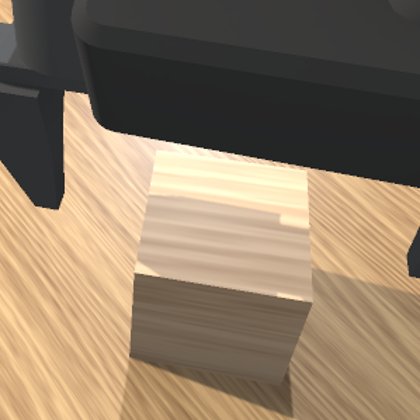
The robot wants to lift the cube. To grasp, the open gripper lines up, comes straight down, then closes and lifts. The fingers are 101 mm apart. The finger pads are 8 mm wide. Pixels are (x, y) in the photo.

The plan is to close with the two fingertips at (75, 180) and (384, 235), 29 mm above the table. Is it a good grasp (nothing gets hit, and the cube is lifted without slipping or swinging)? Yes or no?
Yes
